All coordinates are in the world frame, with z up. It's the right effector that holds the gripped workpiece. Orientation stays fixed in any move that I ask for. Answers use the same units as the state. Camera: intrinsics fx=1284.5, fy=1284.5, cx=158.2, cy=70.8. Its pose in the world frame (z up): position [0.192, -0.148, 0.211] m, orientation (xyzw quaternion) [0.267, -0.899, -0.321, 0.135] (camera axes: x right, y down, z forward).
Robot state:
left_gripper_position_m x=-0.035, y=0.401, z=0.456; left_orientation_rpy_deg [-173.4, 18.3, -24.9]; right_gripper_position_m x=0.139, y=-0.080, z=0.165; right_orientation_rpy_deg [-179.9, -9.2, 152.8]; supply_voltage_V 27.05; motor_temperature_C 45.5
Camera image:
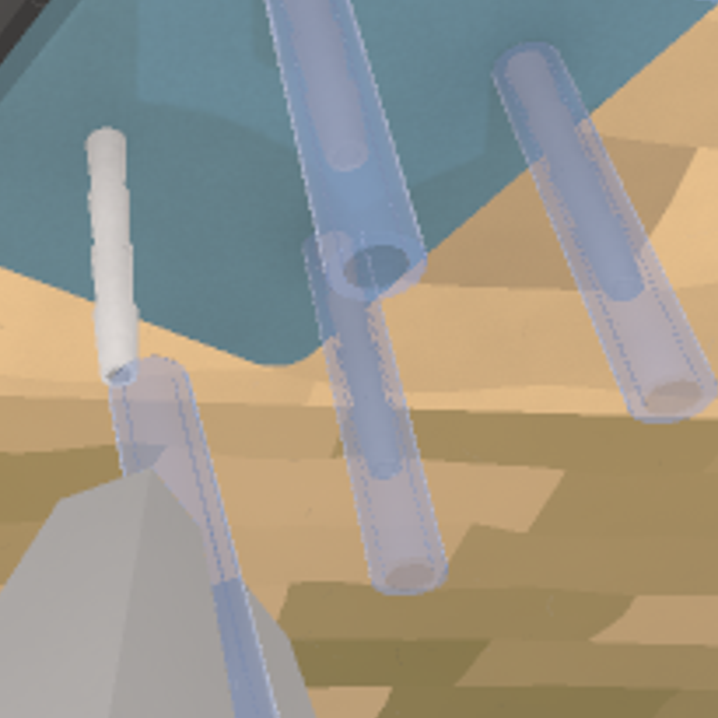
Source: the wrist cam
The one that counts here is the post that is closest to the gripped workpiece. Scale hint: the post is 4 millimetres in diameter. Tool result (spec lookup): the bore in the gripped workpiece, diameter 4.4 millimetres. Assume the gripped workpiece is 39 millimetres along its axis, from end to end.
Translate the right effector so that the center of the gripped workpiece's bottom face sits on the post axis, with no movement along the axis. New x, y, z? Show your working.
Now at x=0.139, y=-0.080, z=0.165
Move by x=0.001, y=0.002, z=0.000
x: 0.139 + 0.001 = 0.140
y: -0.080 + 0.002 = -0.078
z: 0.165 + 0.000 = 0.165
So: x=0.140, y=-0.078, z=0.165
